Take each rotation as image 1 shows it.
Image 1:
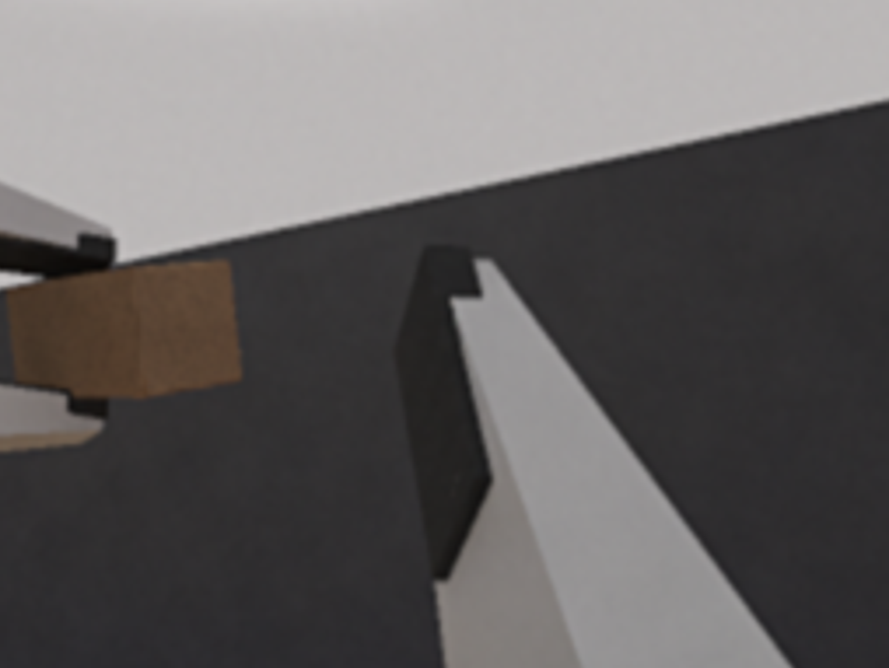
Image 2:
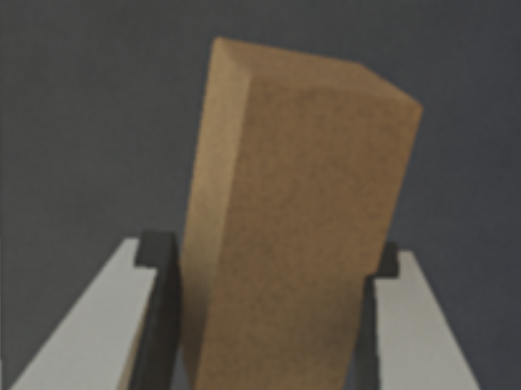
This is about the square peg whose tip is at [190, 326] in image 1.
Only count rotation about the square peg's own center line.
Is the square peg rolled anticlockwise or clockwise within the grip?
anticlockwise

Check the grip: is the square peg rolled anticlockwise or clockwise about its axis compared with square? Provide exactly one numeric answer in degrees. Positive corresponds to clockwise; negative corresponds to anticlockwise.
-18
